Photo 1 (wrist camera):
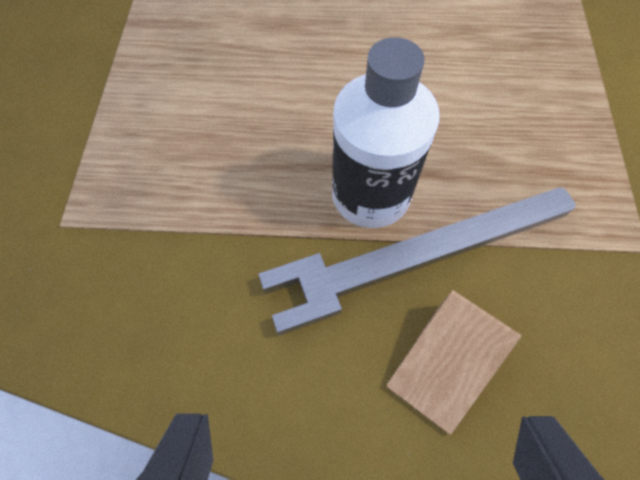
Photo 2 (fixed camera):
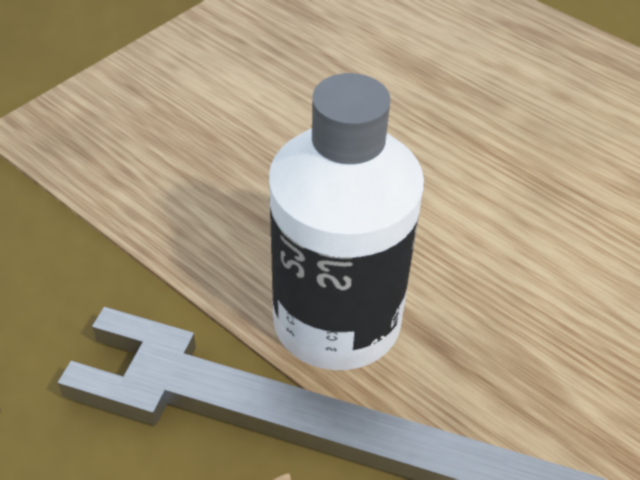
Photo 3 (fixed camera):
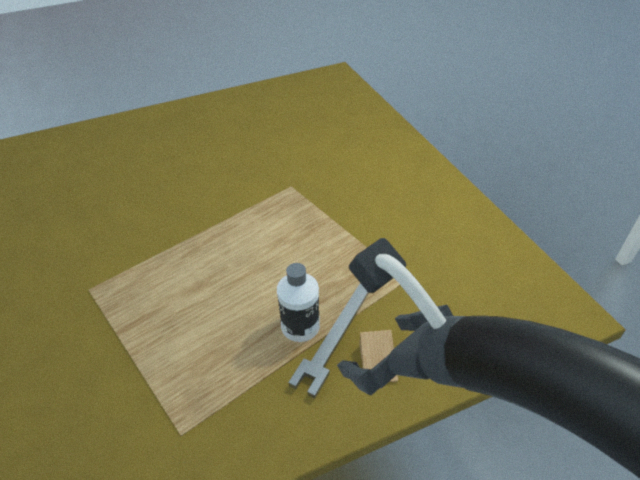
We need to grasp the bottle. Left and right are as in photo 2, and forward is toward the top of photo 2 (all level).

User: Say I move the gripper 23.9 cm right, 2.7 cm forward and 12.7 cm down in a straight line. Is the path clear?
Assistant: Yes.
